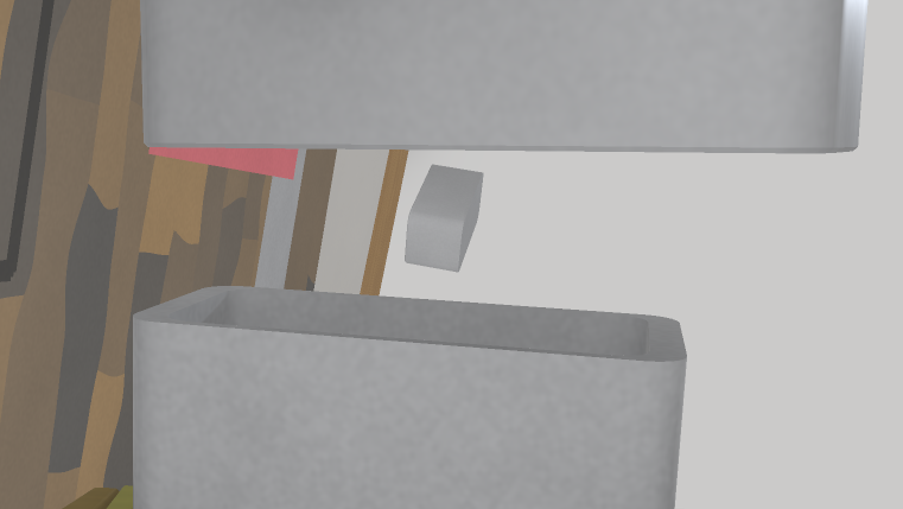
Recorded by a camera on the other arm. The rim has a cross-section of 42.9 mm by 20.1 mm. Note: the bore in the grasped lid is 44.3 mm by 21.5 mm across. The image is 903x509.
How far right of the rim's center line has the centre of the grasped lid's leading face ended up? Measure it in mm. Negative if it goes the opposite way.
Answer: +5.0
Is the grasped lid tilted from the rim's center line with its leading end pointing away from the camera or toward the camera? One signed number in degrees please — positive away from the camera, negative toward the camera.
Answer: -1
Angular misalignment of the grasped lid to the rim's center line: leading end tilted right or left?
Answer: Right
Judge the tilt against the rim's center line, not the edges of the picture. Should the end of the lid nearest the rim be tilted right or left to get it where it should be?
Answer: left
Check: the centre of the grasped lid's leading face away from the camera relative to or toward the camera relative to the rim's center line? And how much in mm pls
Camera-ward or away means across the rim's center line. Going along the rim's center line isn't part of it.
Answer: Toward, 11.5 mm
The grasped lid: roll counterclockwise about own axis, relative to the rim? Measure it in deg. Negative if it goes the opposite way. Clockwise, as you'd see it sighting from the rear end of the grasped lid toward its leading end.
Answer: -14
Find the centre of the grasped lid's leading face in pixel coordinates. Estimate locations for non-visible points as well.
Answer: (487, 148)
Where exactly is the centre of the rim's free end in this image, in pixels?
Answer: (413, 318)
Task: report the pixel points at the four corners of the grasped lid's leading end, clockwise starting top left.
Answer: (115, 146), (292, 145), (862, 150), (829, 154)
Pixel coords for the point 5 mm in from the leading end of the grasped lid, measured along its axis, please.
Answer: (489, 76)
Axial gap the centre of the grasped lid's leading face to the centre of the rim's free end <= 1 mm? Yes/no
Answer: No
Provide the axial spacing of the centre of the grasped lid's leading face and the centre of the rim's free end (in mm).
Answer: 14.3 mm
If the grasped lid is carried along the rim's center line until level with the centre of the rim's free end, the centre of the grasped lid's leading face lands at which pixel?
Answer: (477, 349)
